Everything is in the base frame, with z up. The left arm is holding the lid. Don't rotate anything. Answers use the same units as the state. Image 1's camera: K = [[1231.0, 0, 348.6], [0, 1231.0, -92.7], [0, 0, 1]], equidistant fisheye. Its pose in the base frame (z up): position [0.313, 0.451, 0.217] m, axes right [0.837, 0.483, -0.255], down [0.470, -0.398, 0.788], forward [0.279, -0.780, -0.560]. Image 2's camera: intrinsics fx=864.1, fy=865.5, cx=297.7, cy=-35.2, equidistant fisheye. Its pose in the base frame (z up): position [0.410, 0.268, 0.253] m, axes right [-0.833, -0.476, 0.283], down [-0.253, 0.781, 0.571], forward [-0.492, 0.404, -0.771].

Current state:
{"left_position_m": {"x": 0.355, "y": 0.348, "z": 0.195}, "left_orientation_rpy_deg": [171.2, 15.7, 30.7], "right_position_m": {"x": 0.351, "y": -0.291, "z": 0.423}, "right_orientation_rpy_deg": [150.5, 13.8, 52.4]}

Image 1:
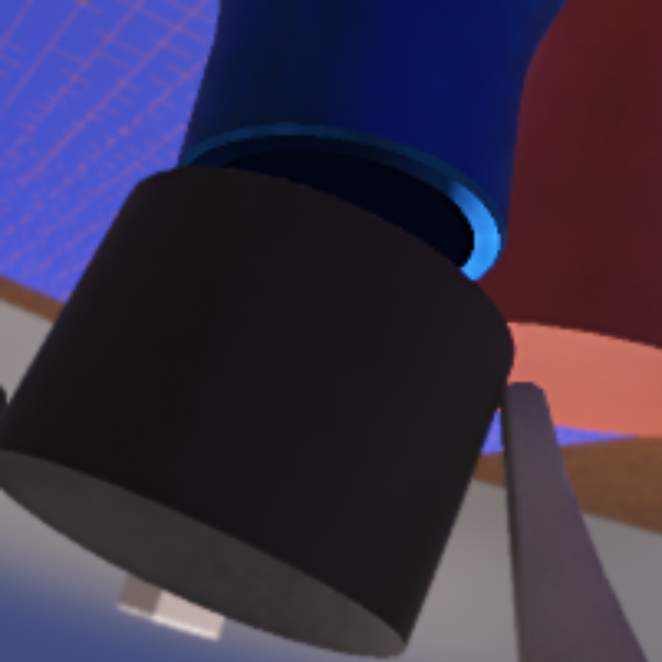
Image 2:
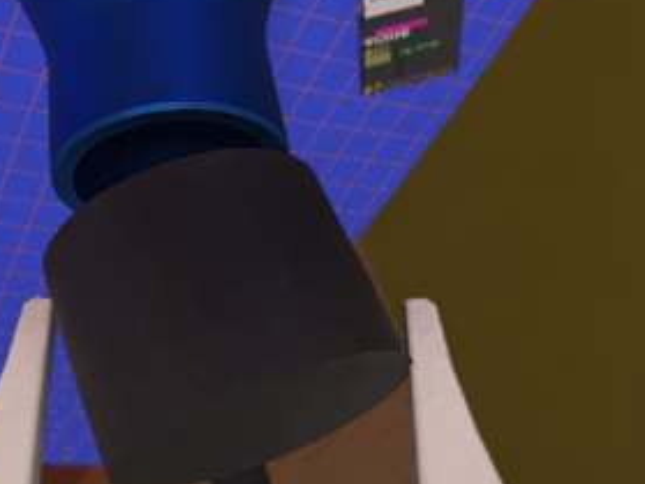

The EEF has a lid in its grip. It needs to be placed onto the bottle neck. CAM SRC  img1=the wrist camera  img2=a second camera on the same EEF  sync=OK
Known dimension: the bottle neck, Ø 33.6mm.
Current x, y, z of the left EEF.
{"x": 0.355, "y": 0.348, "z": 0.195}
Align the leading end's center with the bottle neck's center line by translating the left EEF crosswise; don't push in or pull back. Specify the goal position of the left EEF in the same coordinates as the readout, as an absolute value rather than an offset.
{"x": 0.356, "y": 0.347, "z": 0.195}
